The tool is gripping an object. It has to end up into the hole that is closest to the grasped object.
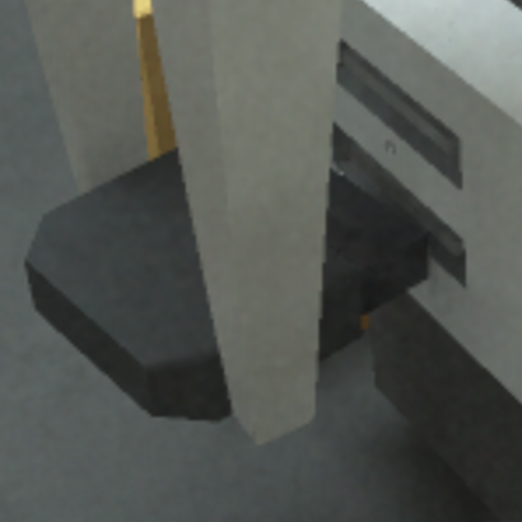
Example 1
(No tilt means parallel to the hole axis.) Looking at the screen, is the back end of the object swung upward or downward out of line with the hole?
downward
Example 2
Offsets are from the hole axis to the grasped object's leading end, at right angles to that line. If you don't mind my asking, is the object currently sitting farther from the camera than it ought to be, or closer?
farther
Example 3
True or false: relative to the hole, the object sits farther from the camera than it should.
True
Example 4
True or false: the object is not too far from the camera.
False
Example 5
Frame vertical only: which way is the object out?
Toward the top
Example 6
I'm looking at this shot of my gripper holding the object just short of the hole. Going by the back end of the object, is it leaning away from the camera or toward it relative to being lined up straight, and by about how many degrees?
Toward the camera, 8°
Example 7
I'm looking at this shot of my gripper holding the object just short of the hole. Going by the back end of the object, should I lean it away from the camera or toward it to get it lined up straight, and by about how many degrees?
Away from the camera, 8°
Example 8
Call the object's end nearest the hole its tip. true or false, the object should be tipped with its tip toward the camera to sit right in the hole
true
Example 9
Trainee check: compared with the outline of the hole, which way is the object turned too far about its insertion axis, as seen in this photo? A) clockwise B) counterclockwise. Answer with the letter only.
A
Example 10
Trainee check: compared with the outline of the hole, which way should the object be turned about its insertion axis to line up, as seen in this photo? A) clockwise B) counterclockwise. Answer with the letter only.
B
